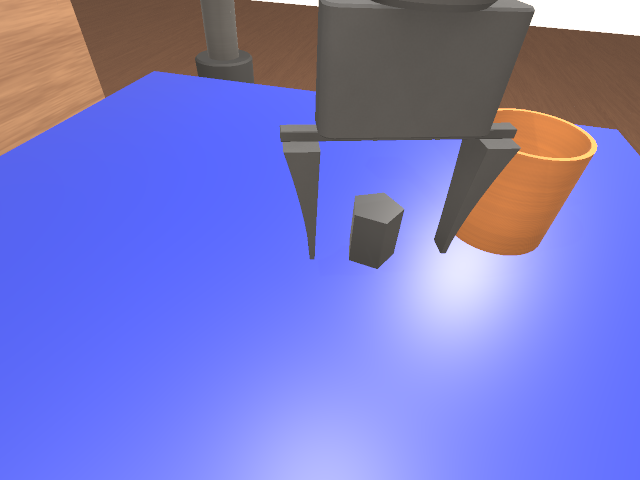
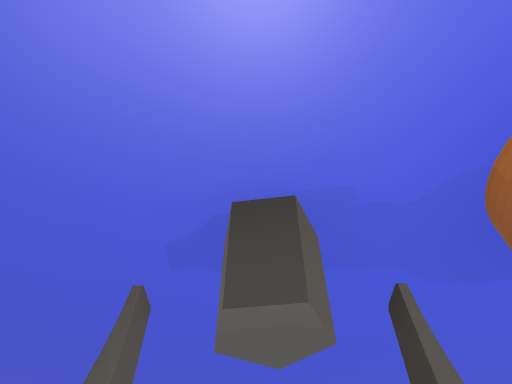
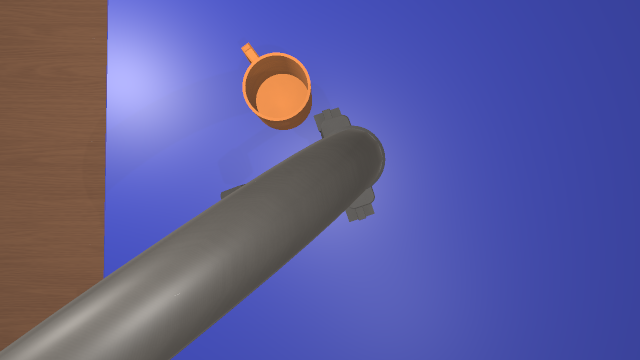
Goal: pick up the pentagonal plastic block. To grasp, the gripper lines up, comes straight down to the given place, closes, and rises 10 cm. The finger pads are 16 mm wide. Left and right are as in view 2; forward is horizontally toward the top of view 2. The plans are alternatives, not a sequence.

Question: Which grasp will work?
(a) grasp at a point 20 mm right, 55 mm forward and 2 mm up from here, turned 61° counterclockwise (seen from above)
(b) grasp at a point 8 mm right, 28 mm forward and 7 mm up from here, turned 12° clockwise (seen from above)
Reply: (b)
